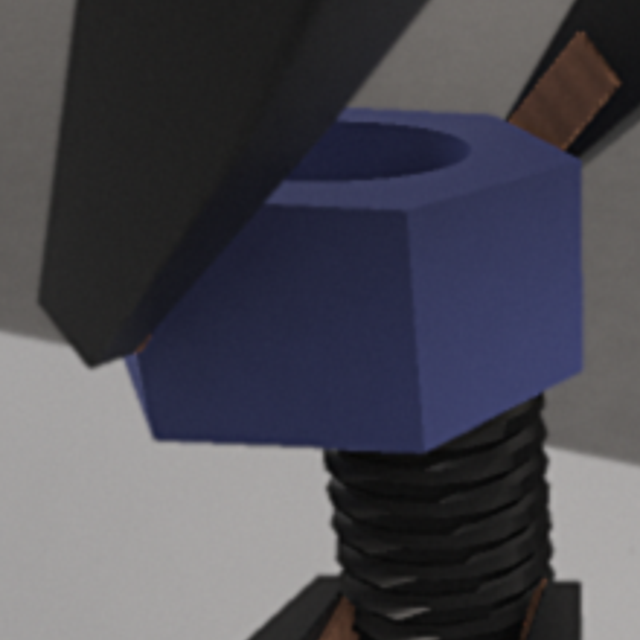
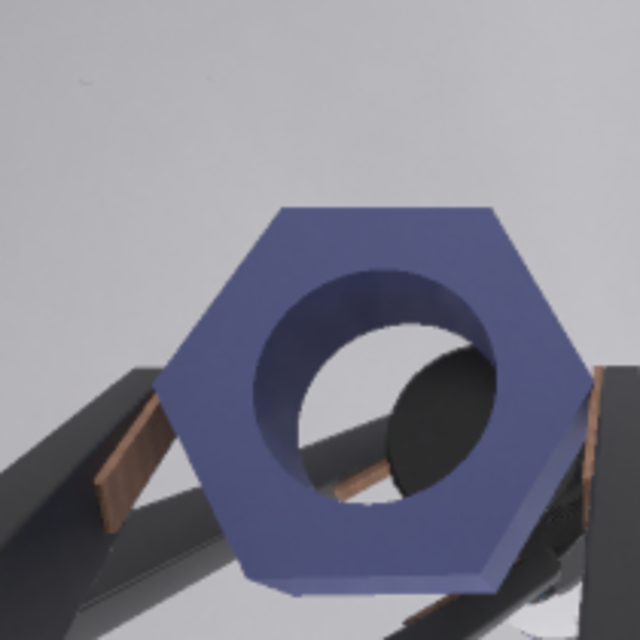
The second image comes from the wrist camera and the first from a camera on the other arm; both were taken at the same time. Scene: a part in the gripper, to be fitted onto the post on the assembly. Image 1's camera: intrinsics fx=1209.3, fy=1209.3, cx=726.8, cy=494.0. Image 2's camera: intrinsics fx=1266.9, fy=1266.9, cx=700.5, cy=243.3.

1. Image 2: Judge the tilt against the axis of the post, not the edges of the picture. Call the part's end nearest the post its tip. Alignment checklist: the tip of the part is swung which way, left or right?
left
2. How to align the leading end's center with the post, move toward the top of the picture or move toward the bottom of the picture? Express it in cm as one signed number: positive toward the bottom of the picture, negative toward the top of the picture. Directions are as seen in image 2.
+0.08
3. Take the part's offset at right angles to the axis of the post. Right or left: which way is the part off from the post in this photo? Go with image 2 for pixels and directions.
It's off to the left.
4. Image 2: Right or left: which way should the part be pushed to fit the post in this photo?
It should be pushed to the right.
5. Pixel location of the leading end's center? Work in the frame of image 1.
[352, 363]
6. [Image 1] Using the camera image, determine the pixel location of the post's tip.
[427, 347]
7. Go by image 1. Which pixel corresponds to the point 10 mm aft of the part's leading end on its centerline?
[340, 241]
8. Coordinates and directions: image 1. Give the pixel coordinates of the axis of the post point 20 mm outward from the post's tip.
[404, 106]
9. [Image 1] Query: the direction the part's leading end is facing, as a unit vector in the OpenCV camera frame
[-0.05, 0.88, 0.46]
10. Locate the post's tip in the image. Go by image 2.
[483, 435]
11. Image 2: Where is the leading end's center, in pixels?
[405, 424]
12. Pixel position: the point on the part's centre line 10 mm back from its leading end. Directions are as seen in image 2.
[389, 401]
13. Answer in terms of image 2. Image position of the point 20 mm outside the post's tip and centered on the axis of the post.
[454, 387]
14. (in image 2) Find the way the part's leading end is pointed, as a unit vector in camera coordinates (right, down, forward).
[-0.07, 0.34, 0.94]
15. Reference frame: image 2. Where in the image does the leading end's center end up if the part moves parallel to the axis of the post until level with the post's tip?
[406, 427]
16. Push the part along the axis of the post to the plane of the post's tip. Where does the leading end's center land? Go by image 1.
[354, 374]
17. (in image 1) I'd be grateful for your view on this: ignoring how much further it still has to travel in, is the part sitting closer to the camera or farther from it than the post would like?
closer
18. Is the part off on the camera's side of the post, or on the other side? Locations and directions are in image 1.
the camera's side
